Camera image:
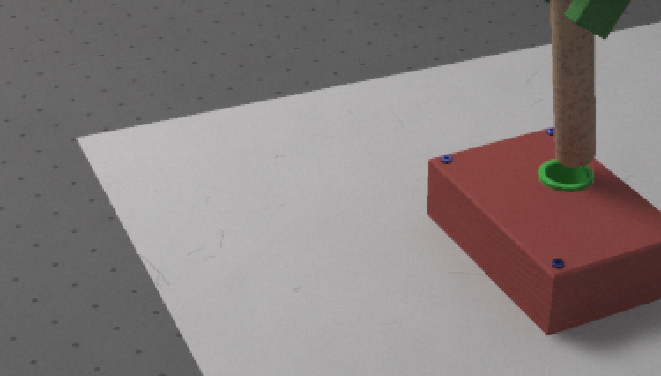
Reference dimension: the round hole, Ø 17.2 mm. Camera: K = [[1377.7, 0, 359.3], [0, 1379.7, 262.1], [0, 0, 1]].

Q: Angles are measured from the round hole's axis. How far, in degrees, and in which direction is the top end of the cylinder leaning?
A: 6° to the left
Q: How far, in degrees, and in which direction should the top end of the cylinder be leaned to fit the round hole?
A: 6° to the right
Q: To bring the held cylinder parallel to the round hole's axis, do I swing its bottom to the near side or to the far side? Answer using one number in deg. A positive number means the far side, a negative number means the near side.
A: -10
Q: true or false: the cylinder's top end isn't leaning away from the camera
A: true
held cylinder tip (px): (575, 157)
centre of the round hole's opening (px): (566, 172)
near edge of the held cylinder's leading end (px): (574, 168)
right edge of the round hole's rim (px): (587, 174)
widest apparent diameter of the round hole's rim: 42 px
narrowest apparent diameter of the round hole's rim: 21 px
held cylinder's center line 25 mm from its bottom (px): (574, 109)
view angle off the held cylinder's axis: 50°
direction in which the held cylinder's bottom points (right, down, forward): [0.12, 0.71, 0.69]
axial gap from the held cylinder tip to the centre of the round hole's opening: 6.0 mm
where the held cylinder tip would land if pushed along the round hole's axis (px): (573, 170)
